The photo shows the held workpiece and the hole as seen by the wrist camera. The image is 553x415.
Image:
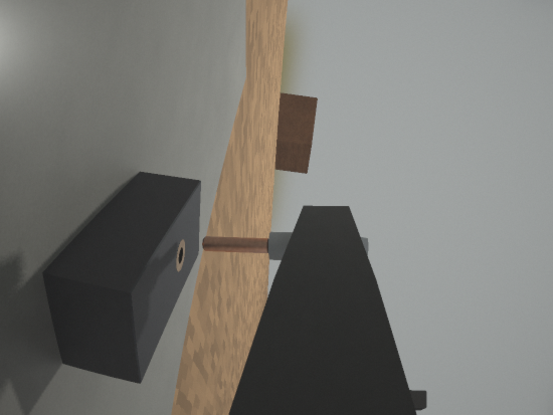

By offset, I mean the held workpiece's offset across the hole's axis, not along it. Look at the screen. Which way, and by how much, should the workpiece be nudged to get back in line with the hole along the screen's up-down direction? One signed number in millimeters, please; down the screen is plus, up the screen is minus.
+4.2 mm

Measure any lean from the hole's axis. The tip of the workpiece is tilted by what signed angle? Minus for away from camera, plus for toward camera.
-4.7°

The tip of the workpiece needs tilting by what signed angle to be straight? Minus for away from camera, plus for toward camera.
+4.7°

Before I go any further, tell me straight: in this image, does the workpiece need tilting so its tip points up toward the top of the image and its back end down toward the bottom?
Yes

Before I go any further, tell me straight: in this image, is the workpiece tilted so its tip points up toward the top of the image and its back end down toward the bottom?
No

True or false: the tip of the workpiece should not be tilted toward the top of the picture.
False
